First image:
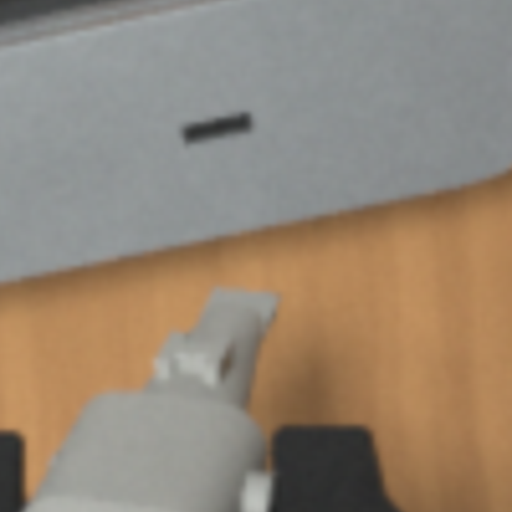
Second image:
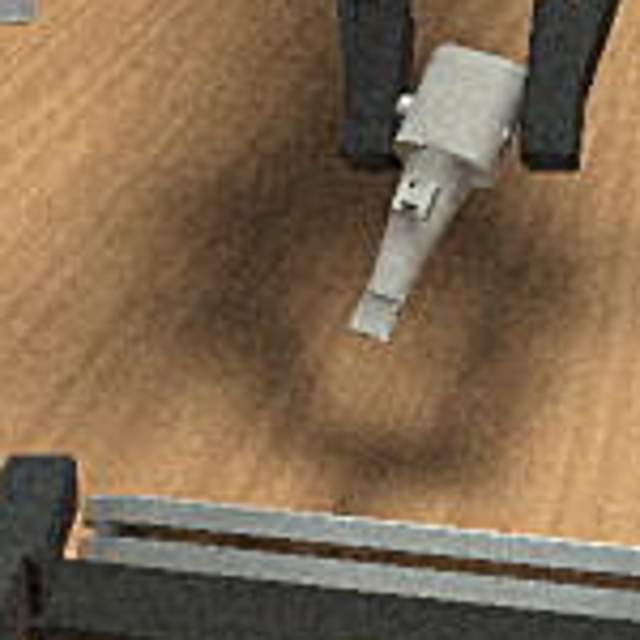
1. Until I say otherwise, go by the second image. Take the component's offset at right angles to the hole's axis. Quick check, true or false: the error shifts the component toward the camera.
False

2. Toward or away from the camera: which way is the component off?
Away from the camera

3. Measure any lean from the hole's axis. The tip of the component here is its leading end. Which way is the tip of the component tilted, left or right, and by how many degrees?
Left, 16 degrees

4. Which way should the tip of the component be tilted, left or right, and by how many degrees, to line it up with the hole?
Right, 16 degrees
